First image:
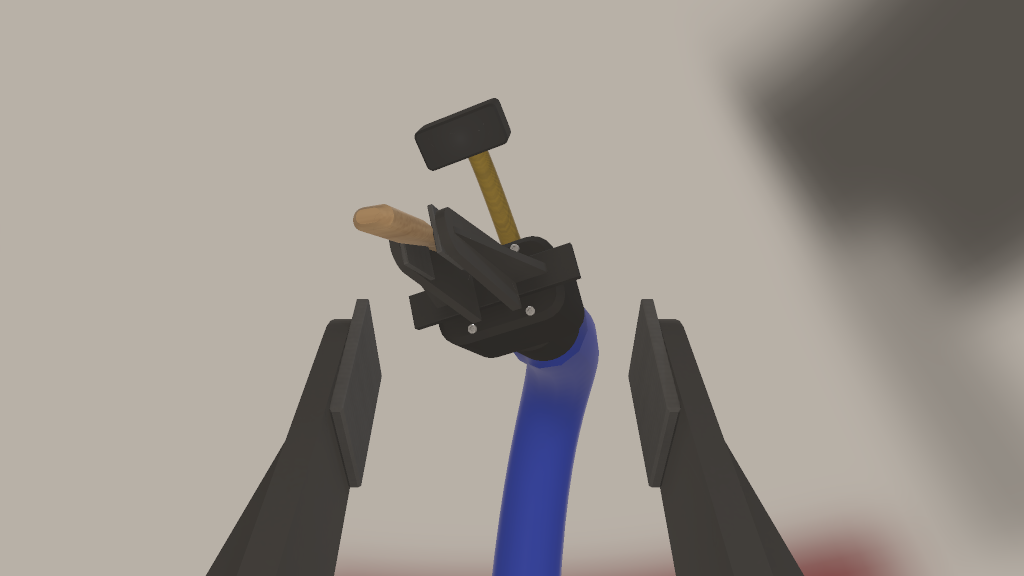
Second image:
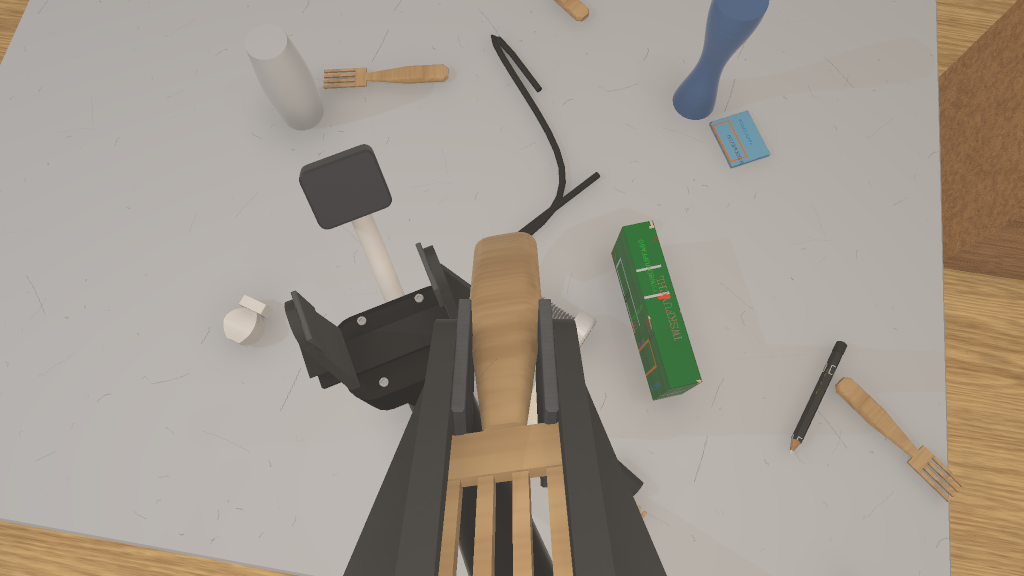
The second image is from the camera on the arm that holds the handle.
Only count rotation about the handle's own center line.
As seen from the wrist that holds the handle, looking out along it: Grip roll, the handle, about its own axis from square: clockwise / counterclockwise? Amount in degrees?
Counterclockwise, 11°
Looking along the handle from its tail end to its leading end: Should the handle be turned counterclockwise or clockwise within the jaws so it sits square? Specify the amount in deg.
Clockwise, 11°
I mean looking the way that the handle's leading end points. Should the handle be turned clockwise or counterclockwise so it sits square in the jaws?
Clockwise
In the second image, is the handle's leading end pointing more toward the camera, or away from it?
Away
